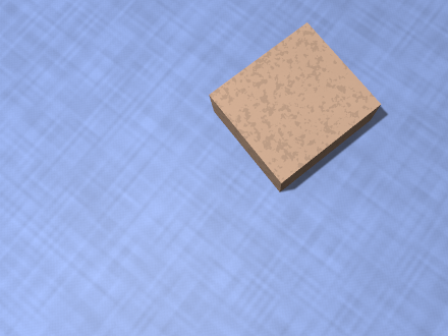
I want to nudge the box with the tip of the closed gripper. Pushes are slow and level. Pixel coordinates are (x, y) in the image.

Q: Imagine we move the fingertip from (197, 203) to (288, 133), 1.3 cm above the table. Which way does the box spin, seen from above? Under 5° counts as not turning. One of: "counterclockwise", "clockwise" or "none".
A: counterclockwise
